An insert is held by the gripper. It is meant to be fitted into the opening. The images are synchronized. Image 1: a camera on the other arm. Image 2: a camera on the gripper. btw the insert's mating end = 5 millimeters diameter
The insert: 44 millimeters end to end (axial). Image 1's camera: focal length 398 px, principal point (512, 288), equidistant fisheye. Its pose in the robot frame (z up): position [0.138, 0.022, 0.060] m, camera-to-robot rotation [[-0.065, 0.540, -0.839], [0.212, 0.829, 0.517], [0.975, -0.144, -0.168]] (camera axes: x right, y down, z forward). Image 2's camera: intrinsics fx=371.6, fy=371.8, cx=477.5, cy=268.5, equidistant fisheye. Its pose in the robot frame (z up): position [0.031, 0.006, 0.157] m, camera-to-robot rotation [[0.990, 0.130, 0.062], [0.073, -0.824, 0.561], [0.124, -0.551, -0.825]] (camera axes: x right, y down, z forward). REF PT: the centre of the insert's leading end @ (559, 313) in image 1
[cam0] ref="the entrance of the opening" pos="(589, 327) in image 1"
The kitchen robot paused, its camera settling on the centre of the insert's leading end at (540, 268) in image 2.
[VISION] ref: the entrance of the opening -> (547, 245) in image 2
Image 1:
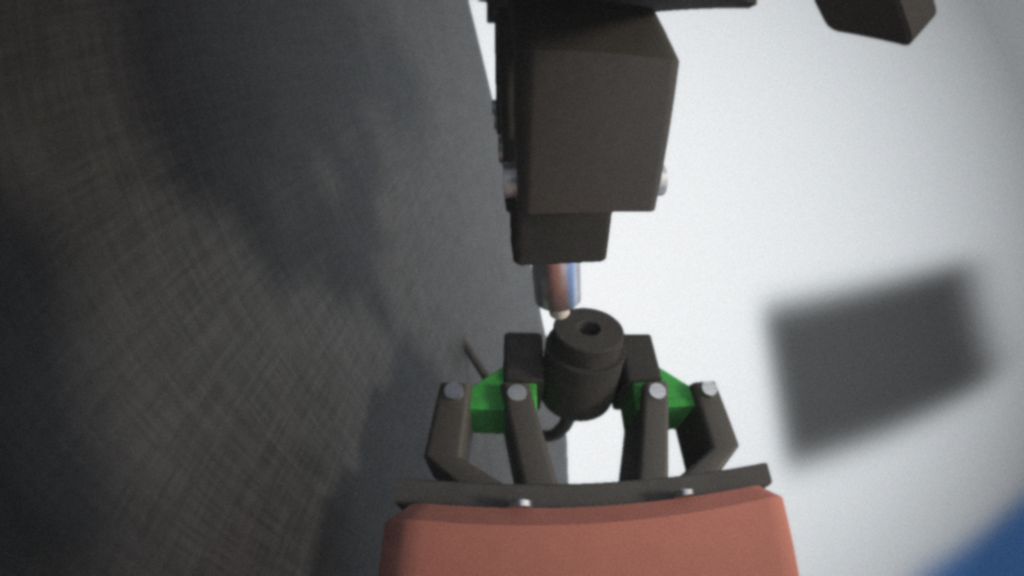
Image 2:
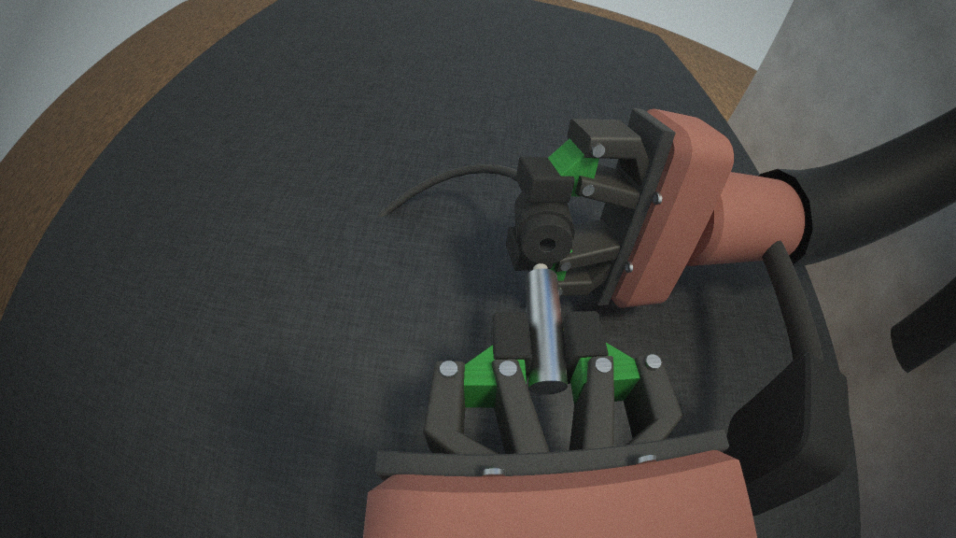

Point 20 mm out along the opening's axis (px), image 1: (601, 256)
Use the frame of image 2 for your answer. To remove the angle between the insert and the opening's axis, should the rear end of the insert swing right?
Yes
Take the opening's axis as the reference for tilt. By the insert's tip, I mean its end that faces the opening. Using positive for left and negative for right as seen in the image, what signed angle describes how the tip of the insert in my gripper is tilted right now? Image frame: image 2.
-2°
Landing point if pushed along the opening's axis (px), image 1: (558, 324)
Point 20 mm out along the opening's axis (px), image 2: (553, 286)
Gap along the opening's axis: 3 mm
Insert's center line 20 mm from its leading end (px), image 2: (544, 317)
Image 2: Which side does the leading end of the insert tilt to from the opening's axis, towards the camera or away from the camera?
Towards
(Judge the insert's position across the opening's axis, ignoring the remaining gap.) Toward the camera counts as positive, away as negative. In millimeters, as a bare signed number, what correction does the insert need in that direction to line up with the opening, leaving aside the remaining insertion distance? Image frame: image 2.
7
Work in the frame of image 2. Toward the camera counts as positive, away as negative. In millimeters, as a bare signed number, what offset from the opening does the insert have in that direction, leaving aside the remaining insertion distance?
-7
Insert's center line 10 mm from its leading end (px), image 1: (557, 278)
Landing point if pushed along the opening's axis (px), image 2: (539, 262)
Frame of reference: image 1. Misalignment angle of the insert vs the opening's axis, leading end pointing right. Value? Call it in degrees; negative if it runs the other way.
8
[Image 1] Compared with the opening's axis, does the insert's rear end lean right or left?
Left
